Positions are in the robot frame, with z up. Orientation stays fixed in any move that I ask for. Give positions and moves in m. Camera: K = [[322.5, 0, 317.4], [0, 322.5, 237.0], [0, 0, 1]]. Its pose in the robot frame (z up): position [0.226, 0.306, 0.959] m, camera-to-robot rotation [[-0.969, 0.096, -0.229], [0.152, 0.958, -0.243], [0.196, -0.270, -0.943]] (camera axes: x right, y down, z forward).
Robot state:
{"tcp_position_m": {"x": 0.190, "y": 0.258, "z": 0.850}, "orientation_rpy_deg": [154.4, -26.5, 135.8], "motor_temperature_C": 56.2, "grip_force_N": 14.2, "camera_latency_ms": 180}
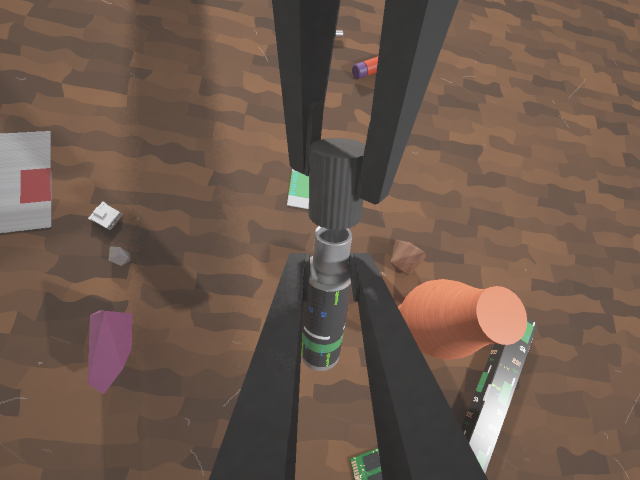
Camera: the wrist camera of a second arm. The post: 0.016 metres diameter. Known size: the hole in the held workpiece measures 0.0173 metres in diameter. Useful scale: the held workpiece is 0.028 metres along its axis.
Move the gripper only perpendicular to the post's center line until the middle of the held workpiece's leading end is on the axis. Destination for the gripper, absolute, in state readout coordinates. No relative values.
{"x": 0.190, "y": 0.258, "z": 0.850}
